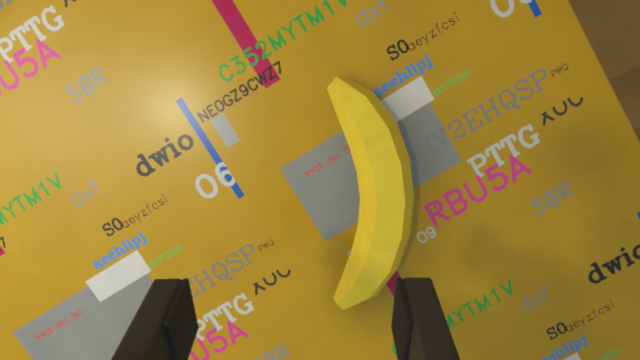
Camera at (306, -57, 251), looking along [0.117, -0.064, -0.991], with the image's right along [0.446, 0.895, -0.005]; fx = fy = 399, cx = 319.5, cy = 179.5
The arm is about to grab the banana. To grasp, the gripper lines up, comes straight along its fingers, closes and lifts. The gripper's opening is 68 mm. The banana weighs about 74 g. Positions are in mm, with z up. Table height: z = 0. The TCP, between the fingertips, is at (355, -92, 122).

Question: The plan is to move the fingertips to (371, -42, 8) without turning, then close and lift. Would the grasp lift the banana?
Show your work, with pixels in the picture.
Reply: Open fingertips: (334, 211) and (443, 210)
Their height above the table: 8 mm
Way in: clear.
The fingers overlap it by 25 mm from their tips.
Width at the pads: 32 mm
Once gripped, the pads press on it about 5° from head-on.
Weight: about 74 g
Center of mass: (375, 197)
The pads can hold that.
Answer: Yes

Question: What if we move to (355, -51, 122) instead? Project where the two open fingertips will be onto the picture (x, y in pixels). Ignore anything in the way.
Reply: (301, 251) and (505, 250)

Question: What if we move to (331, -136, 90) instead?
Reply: (100, 266) and (261, 265)

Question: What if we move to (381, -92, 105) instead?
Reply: (239, 340) and (413, 340)

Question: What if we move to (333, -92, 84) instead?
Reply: (197, 221) and (356, 220)

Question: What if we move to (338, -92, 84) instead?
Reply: (203, 232) and (361, 232)

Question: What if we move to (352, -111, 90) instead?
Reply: (176, 283) and (336, 282)

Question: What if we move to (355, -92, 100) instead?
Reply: (211, 279) and (383, 278)

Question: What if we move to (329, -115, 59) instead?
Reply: (169, 222) and (306, 221)
